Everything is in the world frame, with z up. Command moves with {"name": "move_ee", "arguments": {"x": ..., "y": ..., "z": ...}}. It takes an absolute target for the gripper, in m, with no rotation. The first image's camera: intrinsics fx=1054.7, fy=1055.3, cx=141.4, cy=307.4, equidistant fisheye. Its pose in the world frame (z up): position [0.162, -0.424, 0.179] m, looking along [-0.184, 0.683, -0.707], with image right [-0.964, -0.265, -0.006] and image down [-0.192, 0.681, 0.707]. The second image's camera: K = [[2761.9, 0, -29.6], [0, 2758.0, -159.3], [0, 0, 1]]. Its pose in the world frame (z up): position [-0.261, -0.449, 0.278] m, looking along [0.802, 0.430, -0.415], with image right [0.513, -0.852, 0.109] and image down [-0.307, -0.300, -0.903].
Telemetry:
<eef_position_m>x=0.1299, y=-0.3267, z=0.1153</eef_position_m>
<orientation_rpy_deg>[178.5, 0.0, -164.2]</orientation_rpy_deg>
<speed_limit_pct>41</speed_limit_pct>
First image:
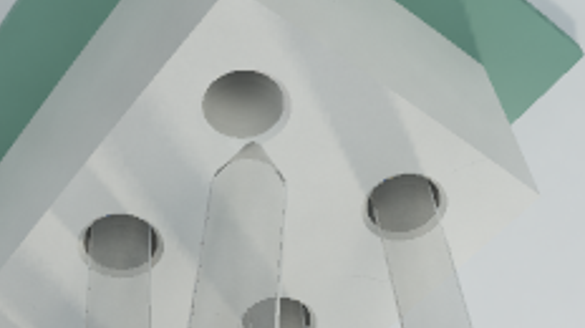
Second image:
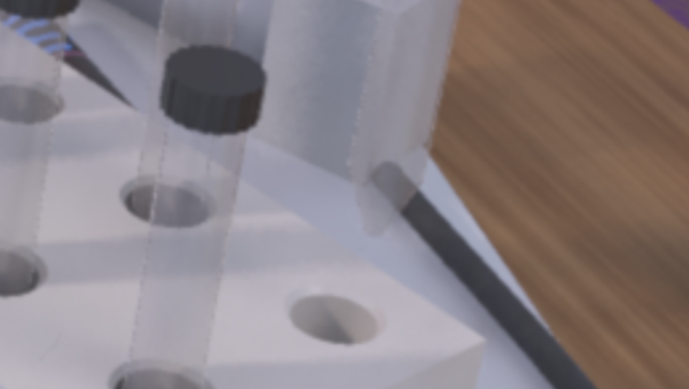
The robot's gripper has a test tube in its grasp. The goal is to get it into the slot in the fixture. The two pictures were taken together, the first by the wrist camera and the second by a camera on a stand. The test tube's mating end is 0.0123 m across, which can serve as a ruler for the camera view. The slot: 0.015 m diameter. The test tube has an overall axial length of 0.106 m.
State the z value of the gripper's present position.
0.1153 m
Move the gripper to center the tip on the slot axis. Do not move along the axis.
{"name": "move_ee", "arguments": {"x": 0.1292, "y": -0.3232, "z": 0.1153}}
